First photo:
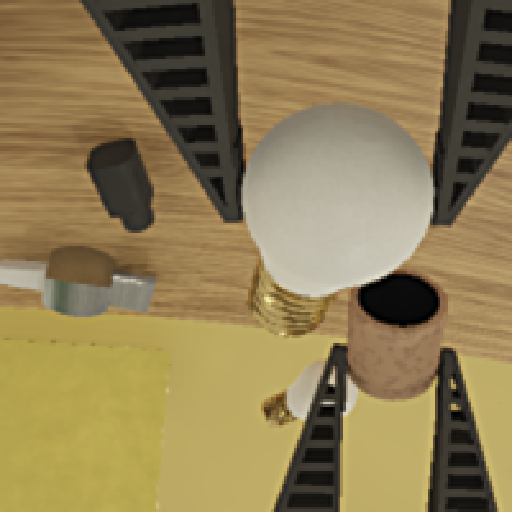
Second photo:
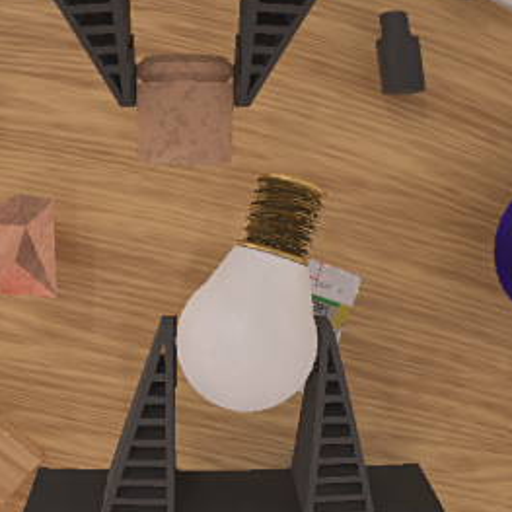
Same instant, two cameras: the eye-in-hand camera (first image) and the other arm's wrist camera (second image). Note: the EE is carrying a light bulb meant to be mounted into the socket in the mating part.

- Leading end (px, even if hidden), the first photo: [285, 303]
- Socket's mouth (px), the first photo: [399, 298]
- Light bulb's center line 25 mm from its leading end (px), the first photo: [318, 233]
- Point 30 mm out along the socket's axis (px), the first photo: [411, 183]
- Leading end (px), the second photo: [293, 183]
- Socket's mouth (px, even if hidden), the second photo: [184, 161]
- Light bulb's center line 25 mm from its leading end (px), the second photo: [261, 291]
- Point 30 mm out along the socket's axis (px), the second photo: [184, 285]
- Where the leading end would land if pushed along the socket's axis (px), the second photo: [294, 166]
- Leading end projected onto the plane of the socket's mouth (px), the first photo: [286, 317]
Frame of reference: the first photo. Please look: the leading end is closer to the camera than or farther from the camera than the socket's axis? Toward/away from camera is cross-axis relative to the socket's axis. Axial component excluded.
Closer
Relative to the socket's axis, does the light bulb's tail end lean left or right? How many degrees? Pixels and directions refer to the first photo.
16 degrees right
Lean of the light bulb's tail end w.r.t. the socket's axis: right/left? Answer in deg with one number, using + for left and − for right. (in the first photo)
-16
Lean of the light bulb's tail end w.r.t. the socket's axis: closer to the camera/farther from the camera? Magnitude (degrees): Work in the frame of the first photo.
15 degrees closer
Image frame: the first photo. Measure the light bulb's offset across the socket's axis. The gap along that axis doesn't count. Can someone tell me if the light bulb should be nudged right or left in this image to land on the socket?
It should be nudged right.
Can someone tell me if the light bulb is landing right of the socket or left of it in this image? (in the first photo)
It's landing left of it.
